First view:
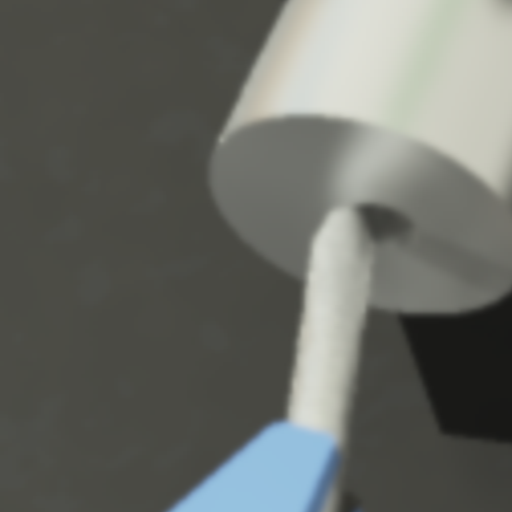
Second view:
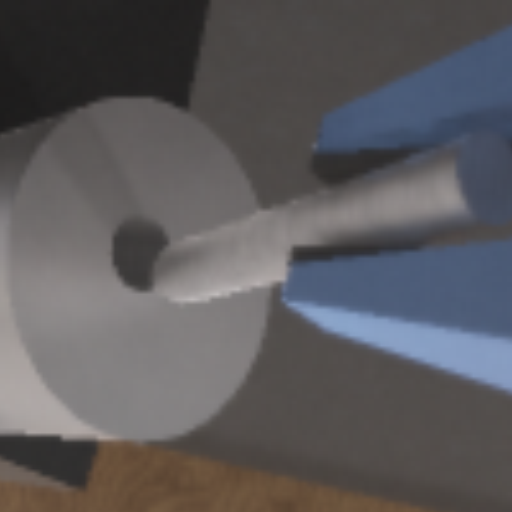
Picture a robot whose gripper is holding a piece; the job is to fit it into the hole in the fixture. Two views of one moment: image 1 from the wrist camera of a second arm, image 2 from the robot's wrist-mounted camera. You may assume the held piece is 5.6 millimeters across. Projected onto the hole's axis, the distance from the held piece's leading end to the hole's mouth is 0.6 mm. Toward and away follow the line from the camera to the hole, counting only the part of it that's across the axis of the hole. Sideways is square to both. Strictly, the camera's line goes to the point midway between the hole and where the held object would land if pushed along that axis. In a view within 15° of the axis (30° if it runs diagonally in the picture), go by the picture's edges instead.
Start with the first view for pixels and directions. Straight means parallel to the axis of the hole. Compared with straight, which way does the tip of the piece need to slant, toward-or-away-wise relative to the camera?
Toward the camera
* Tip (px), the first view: (347,219)
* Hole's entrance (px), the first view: (382,225)
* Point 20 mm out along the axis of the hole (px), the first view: (312,395)
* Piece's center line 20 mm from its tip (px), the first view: (324,384)
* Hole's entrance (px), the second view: (141,253)
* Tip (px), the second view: (167,277)
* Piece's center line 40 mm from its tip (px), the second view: (411,203)
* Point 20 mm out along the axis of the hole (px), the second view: (289,230)
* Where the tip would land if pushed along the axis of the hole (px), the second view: (163,277)
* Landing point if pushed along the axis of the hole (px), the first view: (349,214)
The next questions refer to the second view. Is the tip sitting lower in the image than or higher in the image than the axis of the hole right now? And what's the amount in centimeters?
Lower, 0.3 cm
